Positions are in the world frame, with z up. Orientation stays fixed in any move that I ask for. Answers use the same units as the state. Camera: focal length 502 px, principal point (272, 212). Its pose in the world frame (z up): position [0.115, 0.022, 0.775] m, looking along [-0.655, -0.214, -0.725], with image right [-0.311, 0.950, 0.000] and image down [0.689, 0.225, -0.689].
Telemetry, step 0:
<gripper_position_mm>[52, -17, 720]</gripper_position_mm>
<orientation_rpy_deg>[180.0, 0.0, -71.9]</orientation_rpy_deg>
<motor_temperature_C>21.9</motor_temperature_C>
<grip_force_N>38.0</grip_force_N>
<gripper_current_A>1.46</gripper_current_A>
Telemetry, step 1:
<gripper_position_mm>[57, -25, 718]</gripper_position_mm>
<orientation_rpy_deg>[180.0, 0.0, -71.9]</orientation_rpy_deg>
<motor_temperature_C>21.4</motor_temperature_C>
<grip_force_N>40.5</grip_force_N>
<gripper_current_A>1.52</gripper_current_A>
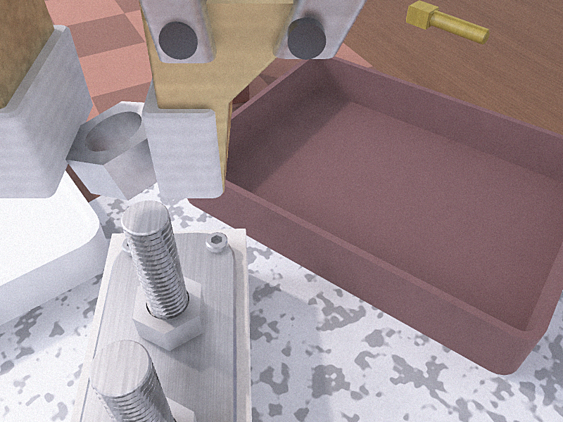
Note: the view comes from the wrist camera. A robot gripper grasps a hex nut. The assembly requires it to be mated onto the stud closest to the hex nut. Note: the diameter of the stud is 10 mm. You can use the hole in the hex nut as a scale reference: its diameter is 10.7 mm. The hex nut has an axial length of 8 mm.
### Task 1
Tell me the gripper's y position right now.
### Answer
-25
